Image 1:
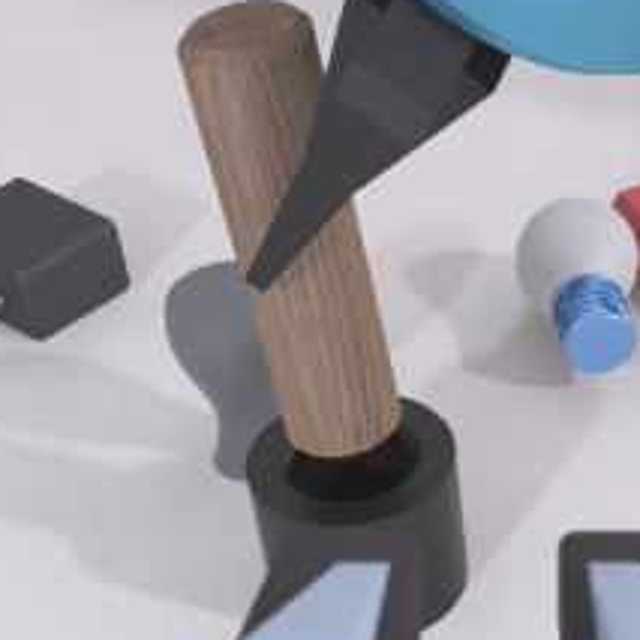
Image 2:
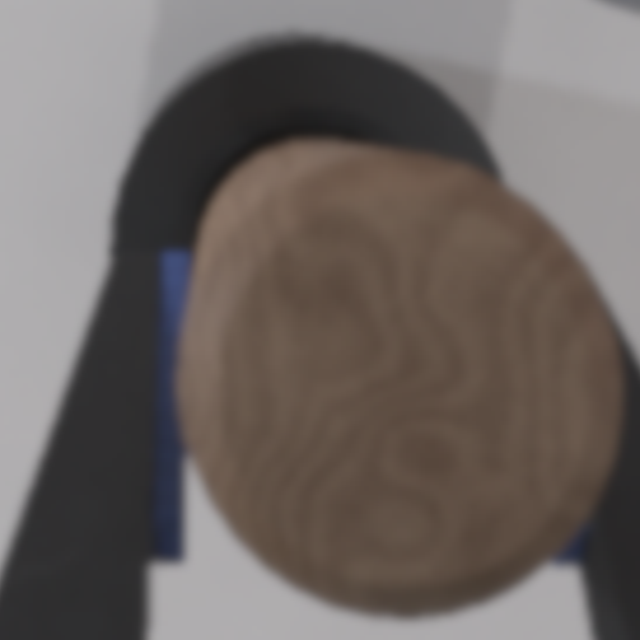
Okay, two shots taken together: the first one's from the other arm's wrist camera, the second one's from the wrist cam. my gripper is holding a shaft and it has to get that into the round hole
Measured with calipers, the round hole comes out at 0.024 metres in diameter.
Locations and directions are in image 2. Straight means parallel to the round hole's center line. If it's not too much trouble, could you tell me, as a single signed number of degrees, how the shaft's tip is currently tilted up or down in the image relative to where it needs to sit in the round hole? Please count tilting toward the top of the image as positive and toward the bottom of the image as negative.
-5°

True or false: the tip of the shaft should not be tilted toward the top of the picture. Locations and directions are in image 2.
False
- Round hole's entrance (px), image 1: (350, 455)
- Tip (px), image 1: (346, 428)
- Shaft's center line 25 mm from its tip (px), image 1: (317, 318)
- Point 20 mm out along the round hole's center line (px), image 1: (337, 372)
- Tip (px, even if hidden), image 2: (314, 259)
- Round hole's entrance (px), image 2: (312, 247)
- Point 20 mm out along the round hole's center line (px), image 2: (326, 282)
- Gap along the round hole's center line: 7.1 mm
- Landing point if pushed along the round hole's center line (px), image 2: (310, 248)
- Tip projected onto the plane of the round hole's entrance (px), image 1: (350, 456)
